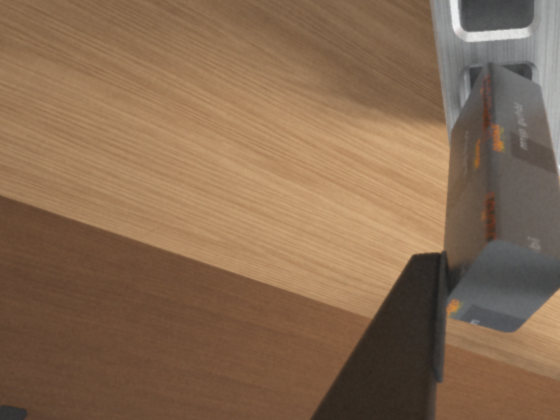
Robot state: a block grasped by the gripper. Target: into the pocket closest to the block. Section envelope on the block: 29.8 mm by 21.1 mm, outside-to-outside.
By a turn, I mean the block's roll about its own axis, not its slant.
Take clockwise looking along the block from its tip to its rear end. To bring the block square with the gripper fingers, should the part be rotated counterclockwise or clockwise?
Clockwise
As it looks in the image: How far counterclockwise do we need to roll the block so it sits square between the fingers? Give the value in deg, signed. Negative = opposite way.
28.7
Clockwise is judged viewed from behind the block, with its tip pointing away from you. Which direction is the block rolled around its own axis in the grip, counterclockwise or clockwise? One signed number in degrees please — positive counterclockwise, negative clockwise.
-28.7
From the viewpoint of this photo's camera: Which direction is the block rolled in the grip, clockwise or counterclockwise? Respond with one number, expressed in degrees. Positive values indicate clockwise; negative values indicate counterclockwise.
28.7
